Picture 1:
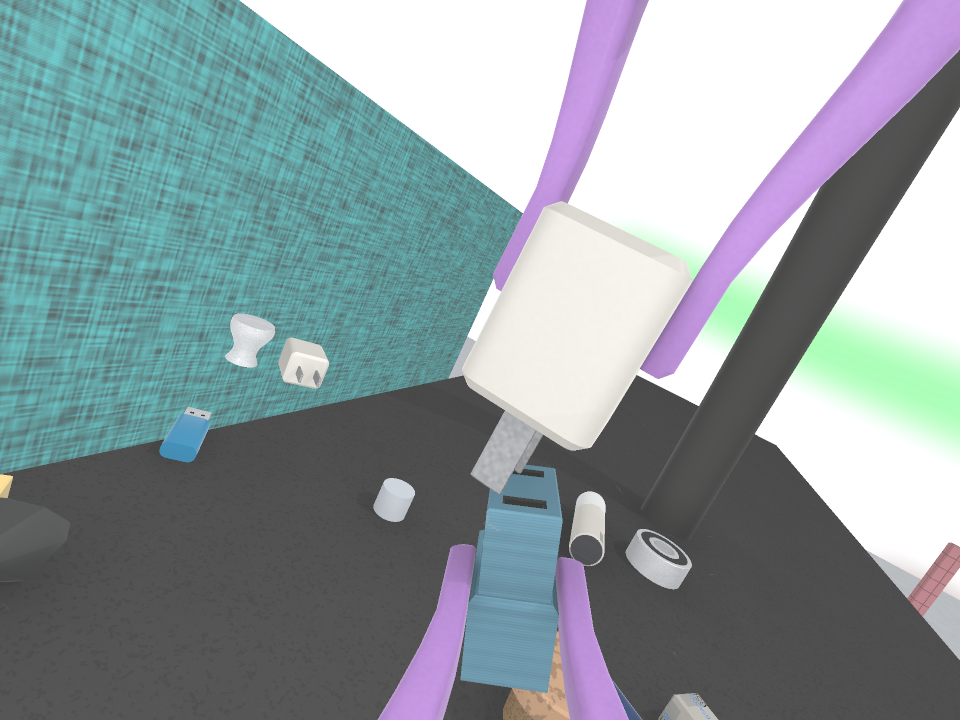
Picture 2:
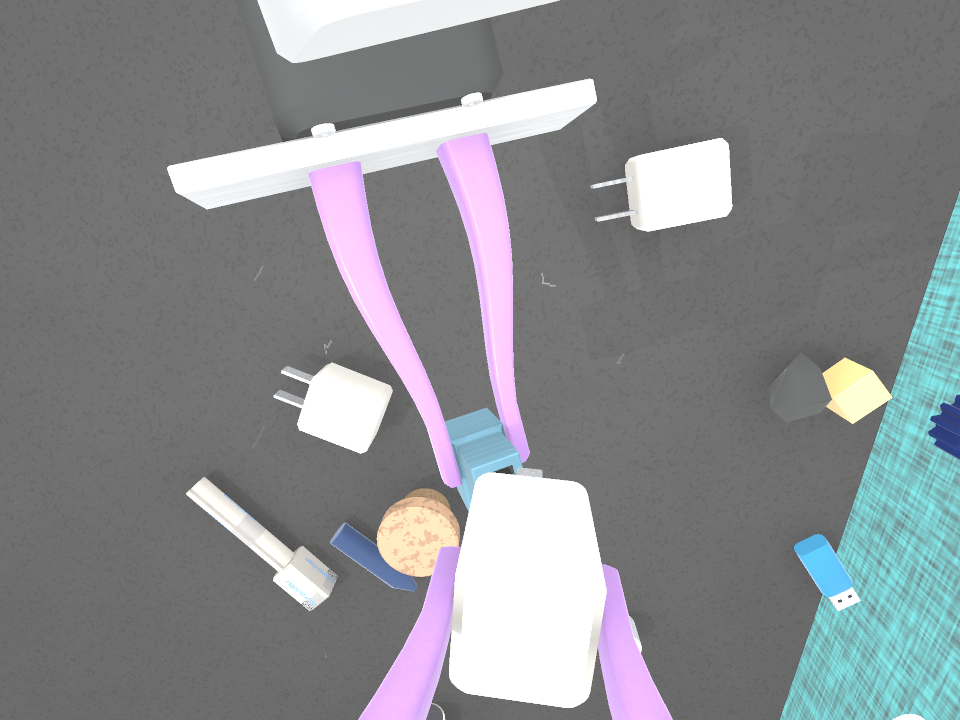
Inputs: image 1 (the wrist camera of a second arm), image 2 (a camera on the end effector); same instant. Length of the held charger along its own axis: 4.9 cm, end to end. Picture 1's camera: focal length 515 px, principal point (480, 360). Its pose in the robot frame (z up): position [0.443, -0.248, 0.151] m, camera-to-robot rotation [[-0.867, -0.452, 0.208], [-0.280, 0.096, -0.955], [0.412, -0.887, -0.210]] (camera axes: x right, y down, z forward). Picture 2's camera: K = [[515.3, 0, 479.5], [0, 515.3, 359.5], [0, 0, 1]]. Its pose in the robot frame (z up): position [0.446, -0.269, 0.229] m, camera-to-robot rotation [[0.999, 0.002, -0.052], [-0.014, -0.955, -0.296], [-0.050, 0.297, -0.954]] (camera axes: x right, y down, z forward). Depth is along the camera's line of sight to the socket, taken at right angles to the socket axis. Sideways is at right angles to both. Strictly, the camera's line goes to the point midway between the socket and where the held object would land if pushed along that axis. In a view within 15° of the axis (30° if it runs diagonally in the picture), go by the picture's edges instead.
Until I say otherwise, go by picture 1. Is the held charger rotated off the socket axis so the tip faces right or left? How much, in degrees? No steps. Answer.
Left, 21.2 degrees
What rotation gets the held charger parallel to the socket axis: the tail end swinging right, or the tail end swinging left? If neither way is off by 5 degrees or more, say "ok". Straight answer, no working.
Left
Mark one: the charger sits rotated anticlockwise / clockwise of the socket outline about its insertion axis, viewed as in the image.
clockwise
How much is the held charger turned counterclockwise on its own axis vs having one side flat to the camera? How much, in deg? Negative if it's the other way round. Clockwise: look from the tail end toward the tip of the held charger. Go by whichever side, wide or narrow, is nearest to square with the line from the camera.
-8.3
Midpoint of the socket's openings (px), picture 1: (524, 486)
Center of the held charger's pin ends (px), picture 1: (496, 474)
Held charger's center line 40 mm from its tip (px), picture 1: (602, 286)
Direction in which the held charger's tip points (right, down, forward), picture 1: [-0.44, 0.86, 0.25]
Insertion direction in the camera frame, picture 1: [-0.09, 0.97, 0.22]
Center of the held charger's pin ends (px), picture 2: (527, 492)
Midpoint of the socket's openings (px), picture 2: (505, 496)
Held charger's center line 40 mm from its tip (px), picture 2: (524, 606)
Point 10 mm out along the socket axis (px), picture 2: (518, 515)
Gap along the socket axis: 2 mm
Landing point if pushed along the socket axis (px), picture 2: (524, 489)
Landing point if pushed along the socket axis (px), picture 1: (496, 482)
